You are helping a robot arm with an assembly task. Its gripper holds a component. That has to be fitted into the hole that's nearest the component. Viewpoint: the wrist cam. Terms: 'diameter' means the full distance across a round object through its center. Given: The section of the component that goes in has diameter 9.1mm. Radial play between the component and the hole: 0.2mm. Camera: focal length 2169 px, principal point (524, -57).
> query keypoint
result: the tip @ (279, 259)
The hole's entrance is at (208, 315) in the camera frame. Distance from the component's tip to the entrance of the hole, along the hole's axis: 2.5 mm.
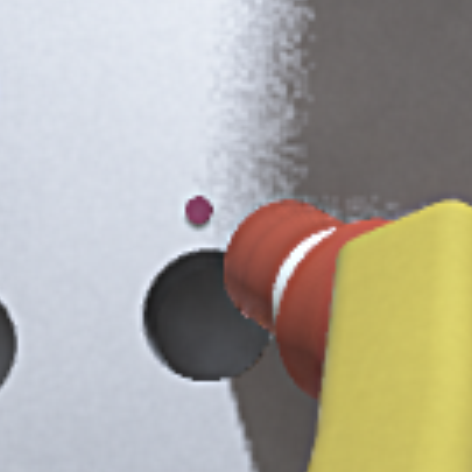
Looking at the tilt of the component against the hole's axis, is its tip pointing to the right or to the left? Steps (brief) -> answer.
Tip at (279, 259)
10 mm back along its center line: (340, 298)
If it were straight, that would be at (276, 246)
The difference has a component of 65.2 px to the right
At about 14.8 px/mm, that's 65.2 / 14.8 = 4.4 mm
Its tail end leans asin(4.4 / 10) = 26° that way, so its tip points to the left
So: Left
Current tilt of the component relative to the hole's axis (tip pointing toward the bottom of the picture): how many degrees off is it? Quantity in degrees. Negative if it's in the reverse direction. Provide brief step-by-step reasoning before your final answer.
Tip at (279, 259)
10 mm back along its center line: (340, 298)
If it were straight, that would be at (276, 246)
The difference has a component of 49.7 px toward the bottom of the picture
At about 14.85 px/mm, that's 49.7 / 14.85 = 3.3 mm
Its tail end leans asin(3.3 / 10) = 19° that way, so its tip points toward the top of the picture
So: -19
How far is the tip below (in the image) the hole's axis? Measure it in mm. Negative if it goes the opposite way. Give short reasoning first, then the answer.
Tip at (279, 259), hole at (208, 315)
Gap along the axis ≈ 2.5 mm
Pushed straight in, it lands at (279, 262)
Its miss has a component of 53.3 px toward the top of the picture
Scale that way ≈ 13.87 px/mm
Offset = 53.3 / 13.87 = 3.8 mm
So: -3.8
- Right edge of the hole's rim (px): (274, 316)
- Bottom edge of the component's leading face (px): (268, 317)
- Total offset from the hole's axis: 6.3 mm
